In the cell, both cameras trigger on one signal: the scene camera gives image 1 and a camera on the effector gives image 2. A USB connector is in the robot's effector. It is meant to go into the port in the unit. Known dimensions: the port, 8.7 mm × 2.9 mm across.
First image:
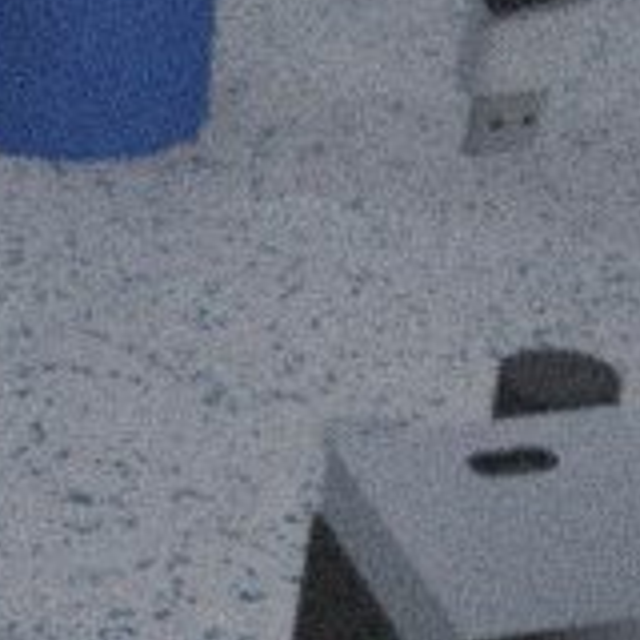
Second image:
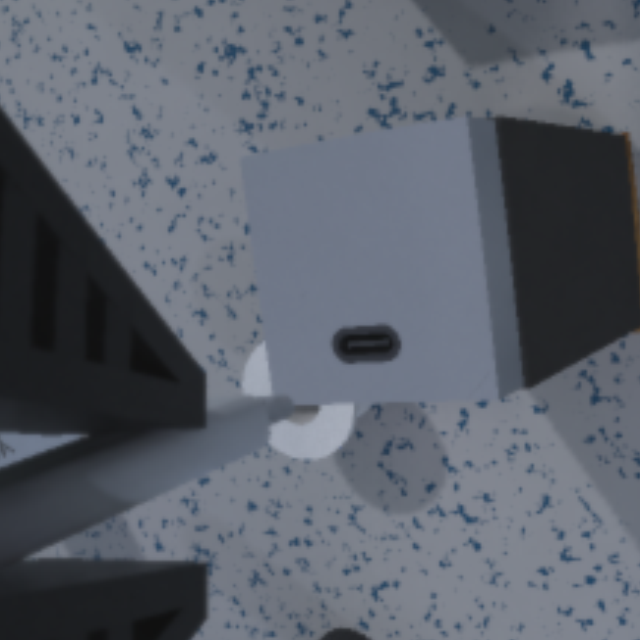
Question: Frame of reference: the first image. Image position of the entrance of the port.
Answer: (512, 461)
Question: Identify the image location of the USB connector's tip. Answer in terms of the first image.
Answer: (499, 148)
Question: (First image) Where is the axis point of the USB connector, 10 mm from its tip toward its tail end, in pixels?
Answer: (518, 50)
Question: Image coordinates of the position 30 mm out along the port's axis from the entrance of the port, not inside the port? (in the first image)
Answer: (570, 216)
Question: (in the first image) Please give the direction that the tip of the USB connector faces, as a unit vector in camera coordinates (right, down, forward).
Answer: [-0.03, 0.73, 0.68]
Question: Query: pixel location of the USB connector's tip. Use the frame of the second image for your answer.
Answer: (262, 408)
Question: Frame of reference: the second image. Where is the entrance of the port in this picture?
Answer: (365, 344)
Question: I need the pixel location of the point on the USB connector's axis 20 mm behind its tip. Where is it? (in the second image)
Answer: (132, 460)
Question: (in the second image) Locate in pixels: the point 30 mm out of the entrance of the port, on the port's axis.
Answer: (235, 387)
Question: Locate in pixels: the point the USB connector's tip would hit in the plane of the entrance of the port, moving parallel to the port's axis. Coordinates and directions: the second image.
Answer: (426, 347)
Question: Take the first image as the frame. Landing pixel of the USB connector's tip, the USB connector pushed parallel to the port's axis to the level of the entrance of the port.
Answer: (434, 467)
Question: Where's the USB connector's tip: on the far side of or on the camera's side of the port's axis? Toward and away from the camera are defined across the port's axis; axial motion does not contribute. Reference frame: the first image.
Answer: camera's side
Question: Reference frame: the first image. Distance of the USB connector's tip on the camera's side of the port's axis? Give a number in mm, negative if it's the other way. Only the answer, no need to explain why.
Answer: 4.0
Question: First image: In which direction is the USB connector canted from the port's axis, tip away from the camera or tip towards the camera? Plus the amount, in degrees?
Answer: 0 deg
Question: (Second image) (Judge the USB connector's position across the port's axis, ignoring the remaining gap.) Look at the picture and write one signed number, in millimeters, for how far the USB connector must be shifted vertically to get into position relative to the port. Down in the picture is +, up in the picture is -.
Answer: -3.1 mm
